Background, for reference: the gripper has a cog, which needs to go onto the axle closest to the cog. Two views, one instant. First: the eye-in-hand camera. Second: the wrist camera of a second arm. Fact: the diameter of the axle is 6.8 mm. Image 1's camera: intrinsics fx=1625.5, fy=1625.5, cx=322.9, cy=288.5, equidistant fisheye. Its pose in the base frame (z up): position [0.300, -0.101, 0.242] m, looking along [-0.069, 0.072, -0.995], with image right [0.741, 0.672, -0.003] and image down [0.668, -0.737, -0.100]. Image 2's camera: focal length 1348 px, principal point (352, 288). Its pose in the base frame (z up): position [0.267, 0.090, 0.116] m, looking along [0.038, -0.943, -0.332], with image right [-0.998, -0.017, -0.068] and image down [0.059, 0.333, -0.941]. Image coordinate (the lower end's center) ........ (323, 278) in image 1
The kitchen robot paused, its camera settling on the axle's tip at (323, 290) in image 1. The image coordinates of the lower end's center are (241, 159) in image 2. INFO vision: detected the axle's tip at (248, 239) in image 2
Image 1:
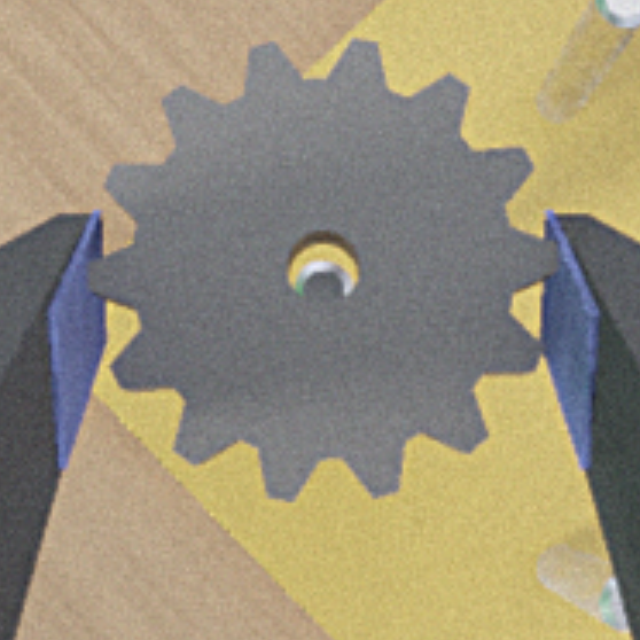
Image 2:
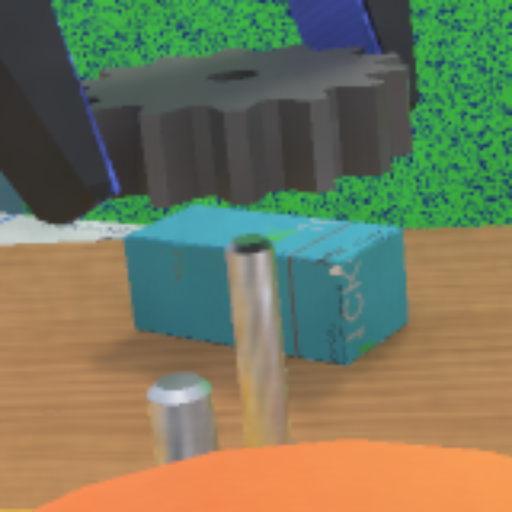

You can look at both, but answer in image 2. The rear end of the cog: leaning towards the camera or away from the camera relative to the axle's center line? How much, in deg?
0.1° away
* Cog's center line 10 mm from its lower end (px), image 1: (323, 268)
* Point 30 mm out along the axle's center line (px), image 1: (322, 258)
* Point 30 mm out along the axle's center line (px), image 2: (227, 20)
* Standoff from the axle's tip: 11.4 mm
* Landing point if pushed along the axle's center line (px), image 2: (249, 239)
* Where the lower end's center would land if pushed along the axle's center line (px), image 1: (323, 289)
